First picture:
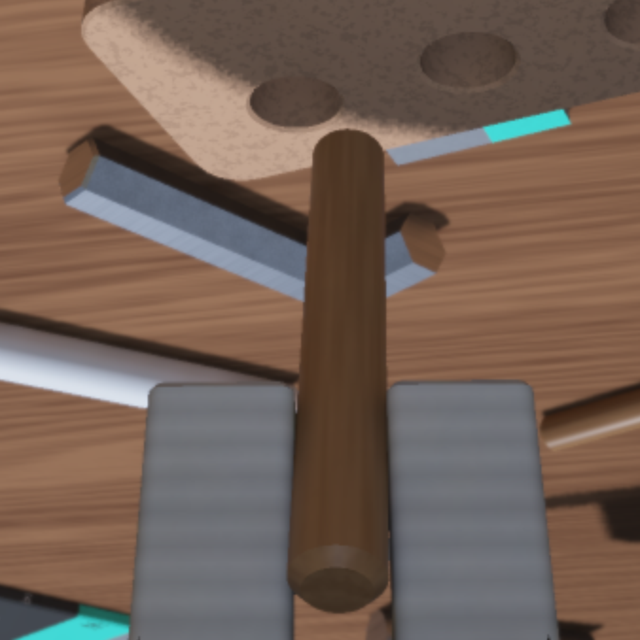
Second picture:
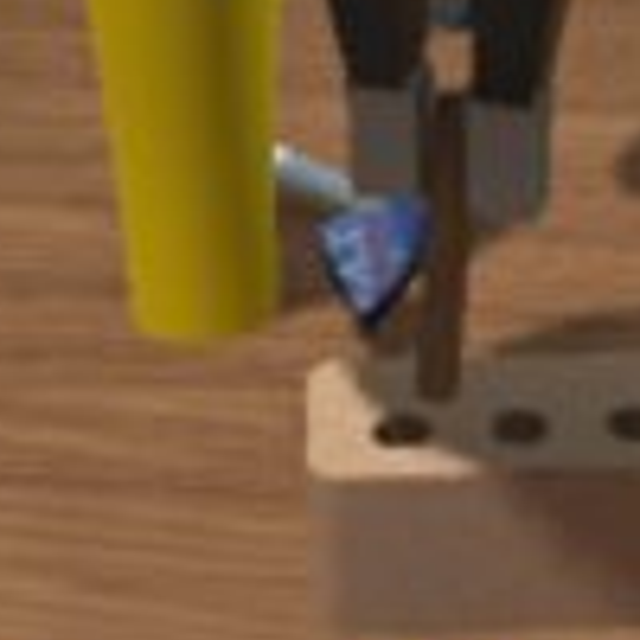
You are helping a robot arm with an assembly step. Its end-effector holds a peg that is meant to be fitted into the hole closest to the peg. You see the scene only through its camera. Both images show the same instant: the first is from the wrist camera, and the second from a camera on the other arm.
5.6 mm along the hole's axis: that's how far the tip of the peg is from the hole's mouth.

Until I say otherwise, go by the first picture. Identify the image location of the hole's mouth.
(295, 105)

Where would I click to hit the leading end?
(348, 150)

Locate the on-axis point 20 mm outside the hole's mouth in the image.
(293, 307)

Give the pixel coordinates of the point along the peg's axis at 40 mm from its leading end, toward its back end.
(338, 553)

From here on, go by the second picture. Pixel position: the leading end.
(435, 399)

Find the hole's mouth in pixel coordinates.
(401, 431)

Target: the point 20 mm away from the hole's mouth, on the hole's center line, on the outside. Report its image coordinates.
(398, 307)

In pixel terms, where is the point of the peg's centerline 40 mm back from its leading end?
(457, 110)

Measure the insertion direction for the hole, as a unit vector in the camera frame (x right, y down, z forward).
[-0.02, 0.80, 0.60]

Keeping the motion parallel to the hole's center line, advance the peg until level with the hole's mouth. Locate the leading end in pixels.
(435, 433)

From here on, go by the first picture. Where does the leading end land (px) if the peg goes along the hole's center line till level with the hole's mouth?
(347, 98)

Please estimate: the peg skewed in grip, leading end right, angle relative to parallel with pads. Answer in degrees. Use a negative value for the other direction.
2

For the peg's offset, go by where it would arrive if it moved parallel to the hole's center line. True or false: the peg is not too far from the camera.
True

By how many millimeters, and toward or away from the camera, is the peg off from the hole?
1 mm toward the camera.

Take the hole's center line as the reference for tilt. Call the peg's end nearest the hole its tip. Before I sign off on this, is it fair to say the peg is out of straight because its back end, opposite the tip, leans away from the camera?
No

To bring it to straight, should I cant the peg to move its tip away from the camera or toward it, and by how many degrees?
Tip toward the camera, 19°

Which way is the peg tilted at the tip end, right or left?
Right

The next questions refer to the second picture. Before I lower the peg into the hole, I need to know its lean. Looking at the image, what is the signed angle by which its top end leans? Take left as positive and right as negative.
-5°
